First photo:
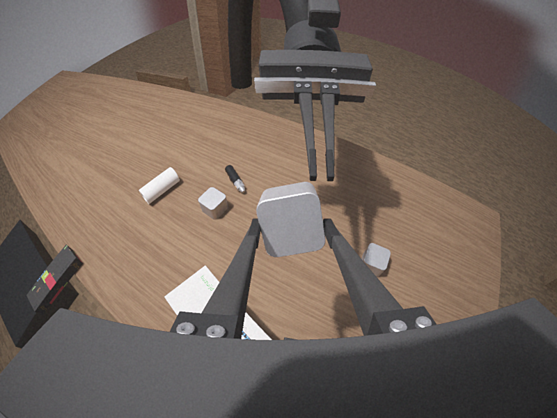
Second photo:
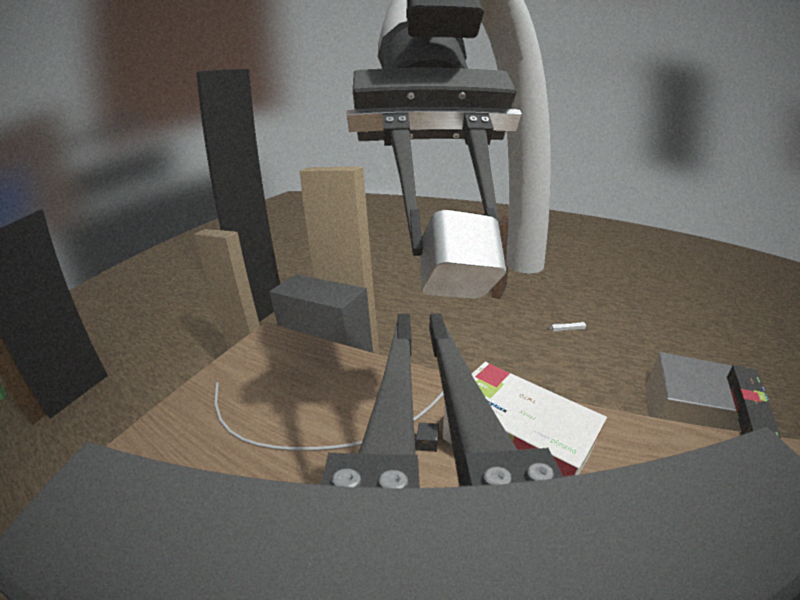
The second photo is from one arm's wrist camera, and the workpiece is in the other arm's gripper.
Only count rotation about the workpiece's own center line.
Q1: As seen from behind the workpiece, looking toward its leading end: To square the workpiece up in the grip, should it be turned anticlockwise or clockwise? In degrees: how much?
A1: 11.6° clockwise
